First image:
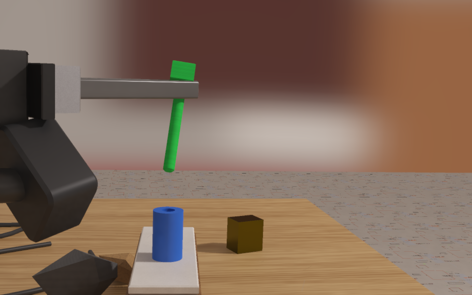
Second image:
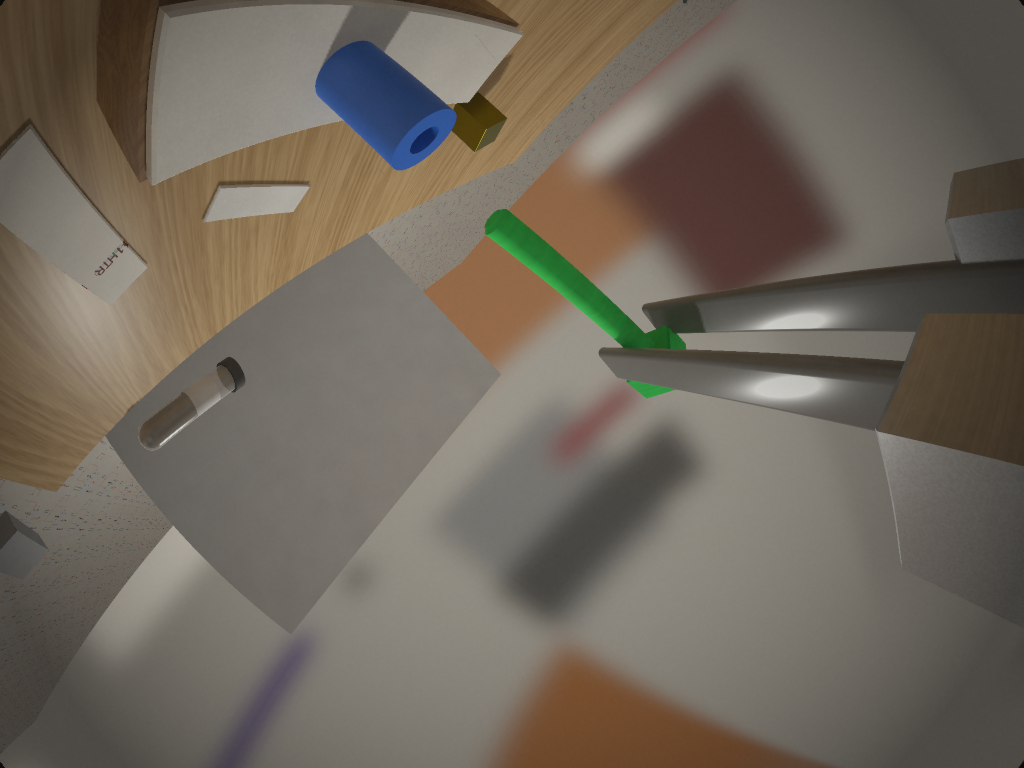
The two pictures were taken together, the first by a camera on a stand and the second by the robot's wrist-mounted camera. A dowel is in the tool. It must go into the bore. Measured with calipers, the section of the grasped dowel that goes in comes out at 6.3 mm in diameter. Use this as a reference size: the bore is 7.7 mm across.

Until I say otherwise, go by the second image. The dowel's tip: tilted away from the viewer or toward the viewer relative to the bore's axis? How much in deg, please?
25 deg toward
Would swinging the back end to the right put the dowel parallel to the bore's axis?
no
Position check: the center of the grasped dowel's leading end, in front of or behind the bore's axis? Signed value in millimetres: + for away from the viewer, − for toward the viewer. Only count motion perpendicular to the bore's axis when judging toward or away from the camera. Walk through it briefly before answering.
The second image: tip at [492, 218], bore at [424, 140]
The first image: tip at [168, 171], bore at [168, 210]
Let g be the gap along the axis, d the offset away from the second image's camera, and s the offset to the right in the second image
s ≈ -1.6 mm
In the second image it looks 19.5 mm out along the axis: 0.92 g + 0.39 d = 19.5
In the first image it looks -0.4 mm across the axis (right is positive): 0.55 d - 0.84 s = -0.4
Solving: g = 22.5 mm, d = -3.2 mm
Final answer: -3.2
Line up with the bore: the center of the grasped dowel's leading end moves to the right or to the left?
right
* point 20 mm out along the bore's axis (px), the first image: [169, 175]
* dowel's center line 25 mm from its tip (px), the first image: [174, 129]
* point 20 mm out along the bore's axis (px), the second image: [490, 205]
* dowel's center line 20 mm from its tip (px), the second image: [563, 277]
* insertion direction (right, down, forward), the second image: [-0.67, -0.71, -0.19]
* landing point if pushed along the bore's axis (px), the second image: [414, 141]
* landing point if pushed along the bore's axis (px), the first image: [167, 211]
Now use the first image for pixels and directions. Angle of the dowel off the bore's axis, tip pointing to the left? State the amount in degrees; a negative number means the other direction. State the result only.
+7
